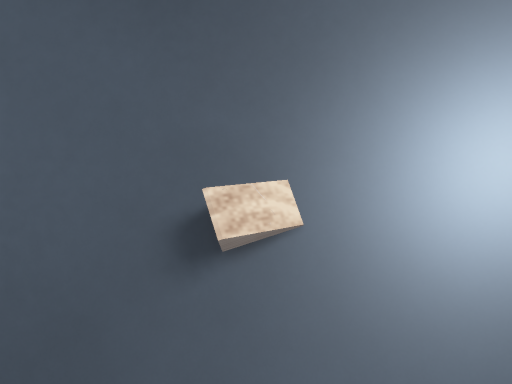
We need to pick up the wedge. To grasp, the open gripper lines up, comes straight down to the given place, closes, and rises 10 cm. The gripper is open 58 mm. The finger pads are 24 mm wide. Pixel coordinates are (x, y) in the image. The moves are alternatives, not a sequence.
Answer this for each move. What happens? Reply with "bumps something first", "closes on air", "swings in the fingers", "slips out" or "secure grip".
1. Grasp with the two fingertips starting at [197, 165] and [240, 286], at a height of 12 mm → secure grip
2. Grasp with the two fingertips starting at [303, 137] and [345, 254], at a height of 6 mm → closes on air
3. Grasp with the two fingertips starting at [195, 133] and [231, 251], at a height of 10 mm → secure grip
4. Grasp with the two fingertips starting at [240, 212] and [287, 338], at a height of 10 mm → bumps something first
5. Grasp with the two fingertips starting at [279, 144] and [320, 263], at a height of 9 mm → secure grip
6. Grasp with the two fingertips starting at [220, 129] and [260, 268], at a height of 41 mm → closes on air
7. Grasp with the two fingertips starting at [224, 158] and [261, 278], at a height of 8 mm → secure grip
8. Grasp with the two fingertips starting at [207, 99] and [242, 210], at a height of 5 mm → bumps something first
